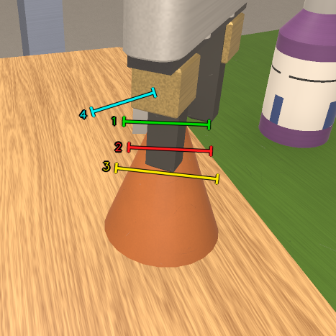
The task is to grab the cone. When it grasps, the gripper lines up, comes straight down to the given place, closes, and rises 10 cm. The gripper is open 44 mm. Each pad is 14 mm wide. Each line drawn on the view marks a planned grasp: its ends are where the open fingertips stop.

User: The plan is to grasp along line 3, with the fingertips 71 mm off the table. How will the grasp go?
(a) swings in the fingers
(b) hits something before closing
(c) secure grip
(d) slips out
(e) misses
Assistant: e
